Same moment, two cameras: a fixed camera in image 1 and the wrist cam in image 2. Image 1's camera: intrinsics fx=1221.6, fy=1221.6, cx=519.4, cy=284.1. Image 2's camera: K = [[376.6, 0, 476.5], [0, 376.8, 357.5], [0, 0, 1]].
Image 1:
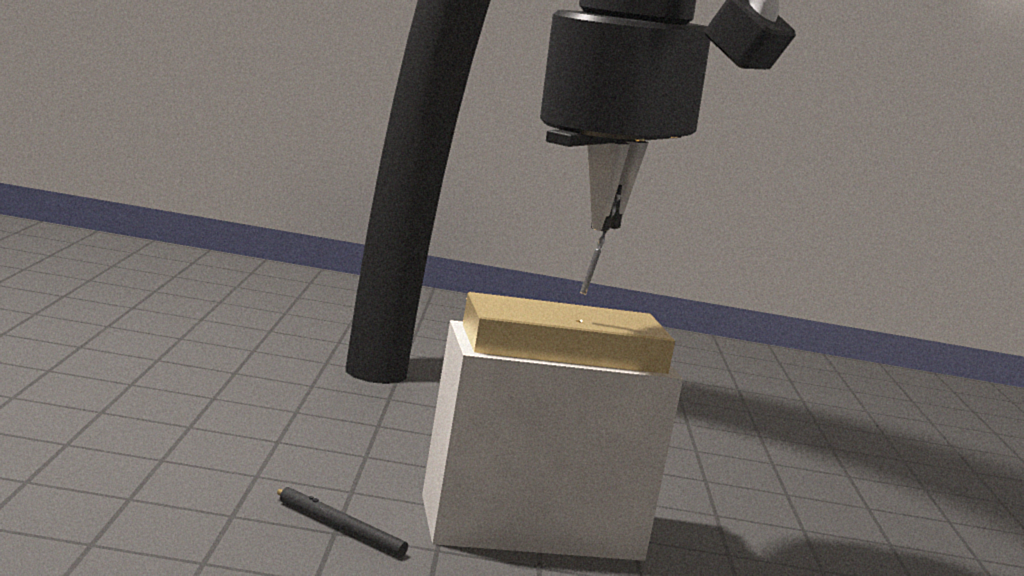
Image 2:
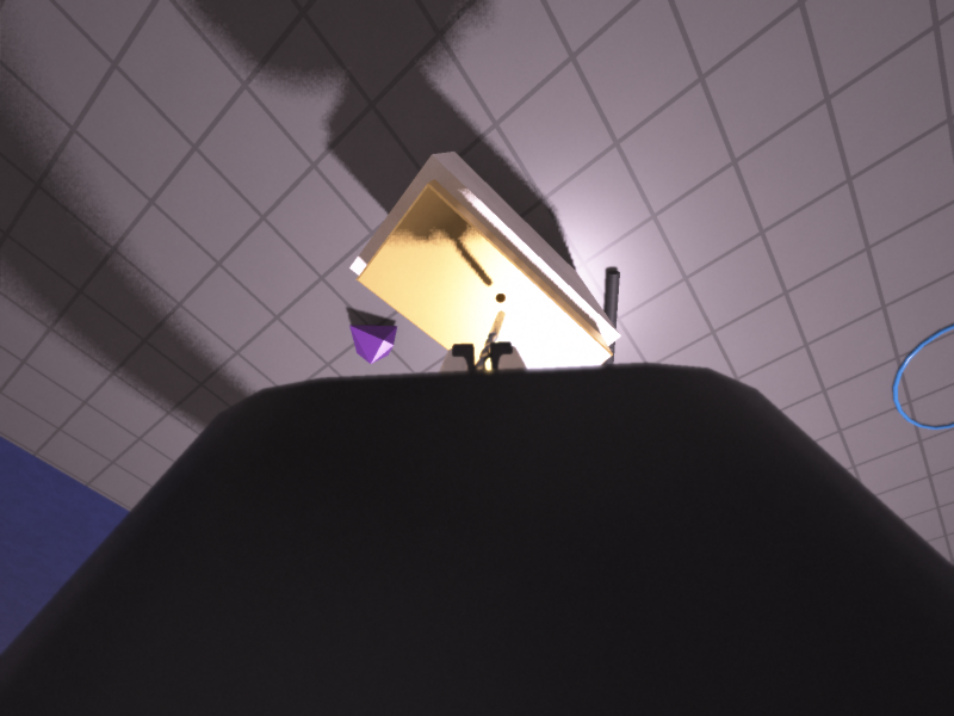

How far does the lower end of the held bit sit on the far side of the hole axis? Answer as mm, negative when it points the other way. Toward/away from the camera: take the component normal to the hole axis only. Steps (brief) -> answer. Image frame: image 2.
Image 2: leading end at x=501, y=314, hole at x=500, y=298
Image 1: leading end at x=582, y=293, hole at x=579, y=321
Let g be the gap along the axis, d the offset away from image 2's camera, and s the offset to the right in image 2
s ≈ -0.1 mm
In image 2 it looks 6.3 mm out along the axis: 0.35 g + 0.94 d = 6.3
In image 1 it looks 14.9 mm out along the axis: 0.97 g + 0.12 d - 0.22 s = 14.9
Solving: g = 15.2 mm, d = 1.0 mm
Answer: +1.0
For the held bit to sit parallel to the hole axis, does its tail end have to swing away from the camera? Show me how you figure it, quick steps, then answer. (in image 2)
If it were straight, the held bit would be seen about 23° from end-on
It's seen about 18° from end-on
Its tail end leans 23 - 18 = 5° toward the camera, so its leading end points away from the camera
Answer: yes
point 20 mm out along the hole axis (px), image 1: x=586, y=285
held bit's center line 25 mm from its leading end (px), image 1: x=598, y=249
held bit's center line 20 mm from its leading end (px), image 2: x=494, y=332
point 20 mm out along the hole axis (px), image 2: x=501, y=316
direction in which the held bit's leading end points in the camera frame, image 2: [0.17, -0.40, 0.90]
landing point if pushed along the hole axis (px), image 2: x=500, y=300
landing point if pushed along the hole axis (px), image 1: x=577, y=320
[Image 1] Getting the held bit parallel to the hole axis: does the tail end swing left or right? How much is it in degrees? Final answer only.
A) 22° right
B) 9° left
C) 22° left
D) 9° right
B
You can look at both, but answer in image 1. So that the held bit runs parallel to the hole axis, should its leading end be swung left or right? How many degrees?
9° right
